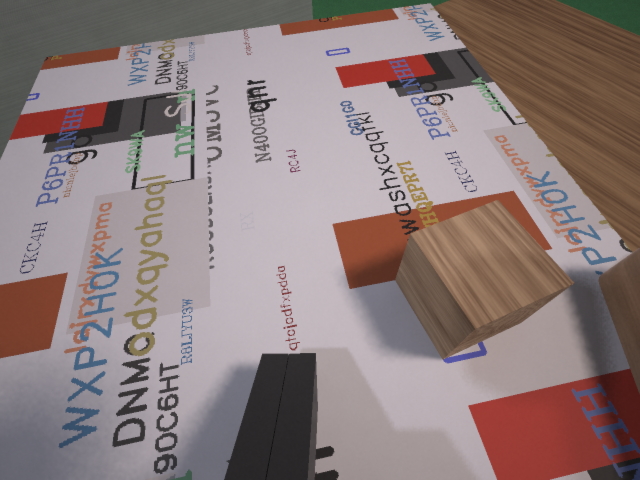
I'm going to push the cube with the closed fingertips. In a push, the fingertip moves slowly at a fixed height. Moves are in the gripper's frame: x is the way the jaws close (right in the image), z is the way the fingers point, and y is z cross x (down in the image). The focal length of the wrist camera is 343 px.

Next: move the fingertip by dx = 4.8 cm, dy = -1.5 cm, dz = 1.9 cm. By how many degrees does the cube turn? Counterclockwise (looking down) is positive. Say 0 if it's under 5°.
0

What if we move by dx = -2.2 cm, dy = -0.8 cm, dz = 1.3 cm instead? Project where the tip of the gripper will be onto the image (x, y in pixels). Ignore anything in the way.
(228, 332)

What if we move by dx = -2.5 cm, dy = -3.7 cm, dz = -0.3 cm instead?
(187, 271)
